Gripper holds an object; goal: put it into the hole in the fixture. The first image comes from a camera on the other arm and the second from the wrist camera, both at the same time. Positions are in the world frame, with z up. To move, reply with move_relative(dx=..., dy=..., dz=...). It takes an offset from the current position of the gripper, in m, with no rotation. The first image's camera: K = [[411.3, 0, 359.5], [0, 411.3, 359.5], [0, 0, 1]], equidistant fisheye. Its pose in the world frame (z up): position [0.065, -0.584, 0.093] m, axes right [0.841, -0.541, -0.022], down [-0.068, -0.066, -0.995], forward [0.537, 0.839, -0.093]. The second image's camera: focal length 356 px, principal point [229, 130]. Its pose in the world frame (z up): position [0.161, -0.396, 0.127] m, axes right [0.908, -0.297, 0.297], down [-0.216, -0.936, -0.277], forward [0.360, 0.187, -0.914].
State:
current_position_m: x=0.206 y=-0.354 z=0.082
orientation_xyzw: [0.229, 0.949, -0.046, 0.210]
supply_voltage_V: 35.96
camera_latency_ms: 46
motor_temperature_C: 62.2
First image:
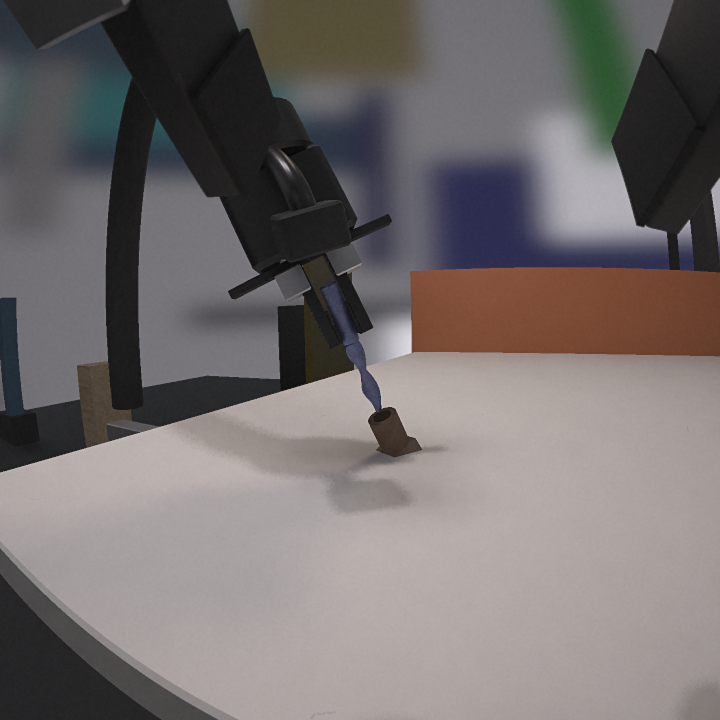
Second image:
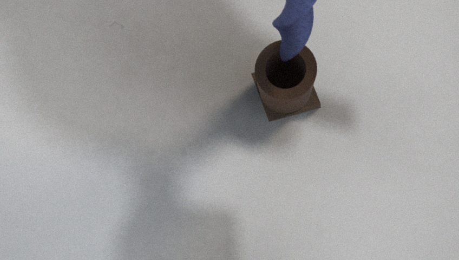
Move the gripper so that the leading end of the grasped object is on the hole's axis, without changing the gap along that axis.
move_relative(dx=-0.003, dy=-0.006, dz=-0.002)
